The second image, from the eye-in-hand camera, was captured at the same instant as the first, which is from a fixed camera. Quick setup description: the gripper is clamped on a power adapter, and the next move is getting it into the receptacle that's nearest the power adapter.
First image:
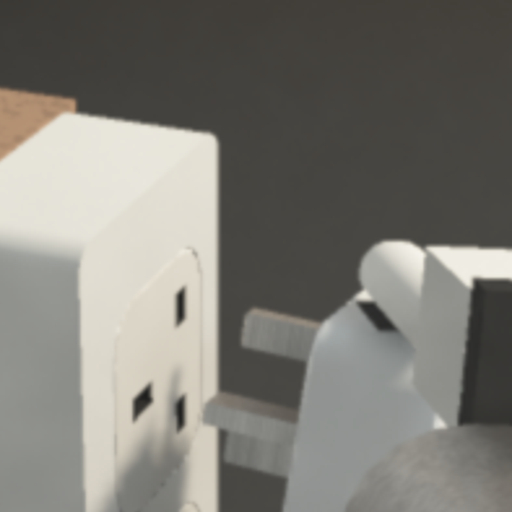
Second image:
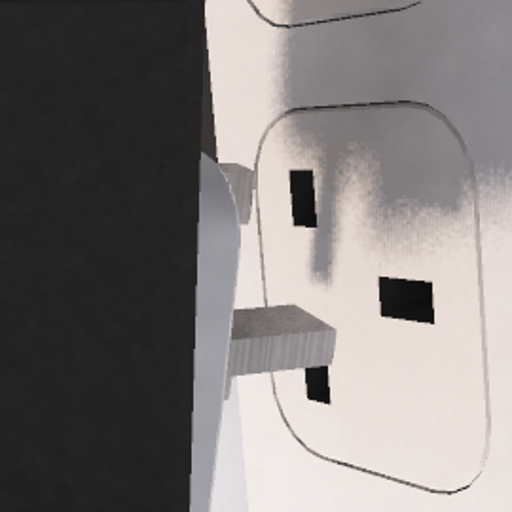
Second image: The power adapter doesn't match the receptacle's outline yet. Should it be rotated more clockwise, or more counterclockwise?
It should be rotated more counterclockwise.

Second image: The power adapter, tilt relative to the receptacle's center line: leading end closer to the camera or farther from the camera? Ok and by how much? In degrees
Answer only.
closer, 3°

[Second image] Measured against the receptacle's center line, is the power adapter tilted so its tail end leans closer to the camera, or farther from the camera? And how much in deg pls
farther, 3°

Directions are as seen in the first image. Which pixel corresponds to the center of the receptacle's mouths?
(159, 383)

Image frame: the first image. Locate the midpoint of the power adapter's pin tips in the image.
(221, 396)

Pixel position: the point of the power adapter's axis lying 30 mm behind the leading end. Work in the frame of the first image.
(385, 436)

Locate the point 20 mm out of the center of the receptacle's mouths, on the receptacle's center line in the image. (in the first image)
(263, 404)

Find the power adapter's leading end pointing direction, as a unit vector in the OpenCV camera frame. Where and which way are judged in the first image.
[-0.92, -0.21, 0.33]

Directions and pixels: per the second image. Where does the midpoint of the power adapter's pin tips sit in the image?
(278, 310)

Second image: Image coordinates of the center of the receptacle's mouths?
(361, 294)

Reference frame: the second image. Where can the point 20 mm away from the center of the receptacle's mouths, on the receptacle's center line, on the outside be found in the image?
(219, 323)

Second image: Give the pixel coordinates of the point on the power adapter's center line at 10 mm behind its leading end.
(200, 317)

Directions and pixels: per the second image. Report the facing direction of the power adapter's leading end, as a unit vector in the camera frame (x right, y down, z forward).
[0.91, -0.08, 0.41]

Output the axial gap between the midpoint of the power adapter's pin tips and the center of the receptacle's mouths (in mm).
12.0 mm

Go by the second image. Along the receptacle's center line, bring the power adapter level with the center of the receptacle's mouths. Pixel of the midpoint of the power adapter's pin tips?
(361, 292)

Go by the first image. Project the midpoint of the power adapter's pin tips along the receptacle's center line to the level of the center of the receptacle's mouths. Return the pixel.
(159, 384)

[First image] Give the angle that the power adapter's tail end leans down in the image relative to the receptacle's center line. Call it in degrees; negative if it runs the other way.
+2

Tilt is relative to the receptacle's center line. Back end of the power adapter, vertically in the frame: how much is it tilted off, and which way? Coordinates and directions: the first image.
2°, down
